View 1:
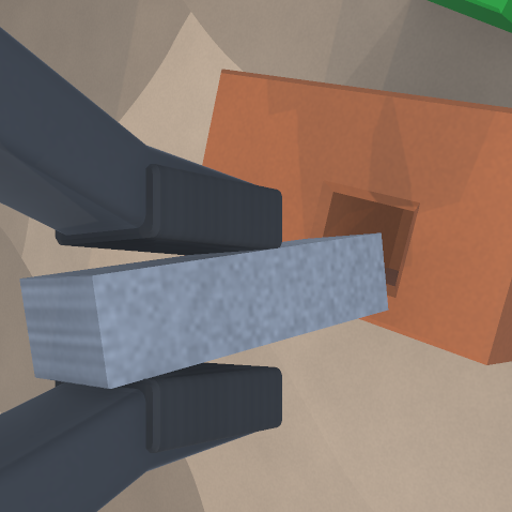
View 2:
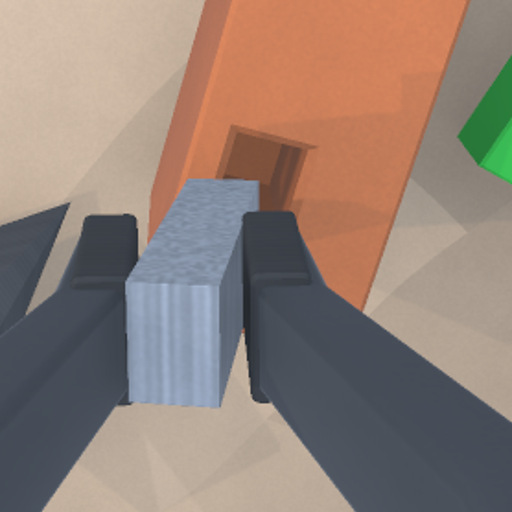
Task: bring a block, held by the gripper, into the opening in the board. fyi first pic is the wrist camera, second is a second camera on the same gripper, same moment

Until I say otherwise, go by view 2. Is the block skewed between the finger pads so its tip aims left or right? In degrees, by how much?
right, 9 degrees
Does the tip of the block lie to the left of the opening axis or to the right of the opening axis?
left
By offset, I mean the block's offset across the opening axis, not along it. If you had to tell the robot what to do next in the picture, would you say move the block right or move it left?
I'd say move it right.
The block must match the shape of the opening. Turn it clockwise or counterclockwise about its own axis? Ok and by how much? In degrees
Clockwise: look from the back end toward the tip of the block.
clockwise, 17 degrees
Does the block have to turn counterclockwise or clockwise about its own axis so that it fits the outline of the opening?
clockwise
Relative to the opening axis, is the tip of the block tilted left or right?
right
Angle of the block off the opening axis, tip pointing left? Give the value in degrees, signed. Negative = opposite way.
-9
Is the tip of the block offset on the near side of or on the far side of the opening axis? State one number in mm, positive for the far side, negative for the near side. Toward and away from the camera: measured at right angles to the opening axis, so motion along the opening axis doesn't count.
2.0
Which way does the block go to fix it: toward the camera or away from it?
Toward the camera, 2.0 mm.
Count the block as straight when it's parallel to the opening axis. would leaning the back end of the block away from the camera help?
yes
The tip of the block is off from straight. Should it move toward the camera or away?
toward
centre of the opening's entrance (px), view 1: (358,236)
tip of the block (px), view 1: (344,272)
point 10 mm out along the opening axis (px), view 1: (320,231)
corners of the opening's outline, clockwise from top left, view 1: (328,190), (409,210), (390,286), (311,261)
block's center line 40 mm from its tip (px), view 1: (105,321)
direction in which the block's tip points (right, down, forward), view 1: [0.66, -0.16, 0.73]
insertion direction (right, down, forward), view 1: [0.59, 0.00, 0.80]
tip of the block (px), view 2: (223,225)
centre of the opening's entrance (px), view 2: (259,188)
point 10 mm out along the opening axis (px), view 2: (264,213)
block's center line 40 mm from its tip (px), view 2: (180,328)
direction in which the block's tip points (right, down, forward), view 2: [0.17, -0.16, 0.97]
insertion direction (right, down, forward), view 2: [0.00, -0.26, 0.97]
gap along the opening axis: 7.8 mm
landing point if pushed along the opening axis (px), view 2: (221,205)
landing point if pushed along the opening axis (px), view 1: (373,274)
